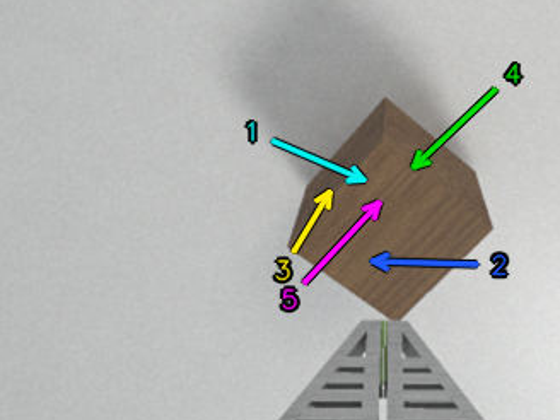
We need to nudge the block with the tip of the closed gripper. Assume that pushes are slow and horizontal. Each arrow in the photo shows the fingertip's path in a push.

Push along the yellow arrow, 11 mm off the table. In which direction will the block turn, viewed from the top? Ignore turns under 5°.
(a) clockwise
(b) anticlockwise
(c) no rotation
a
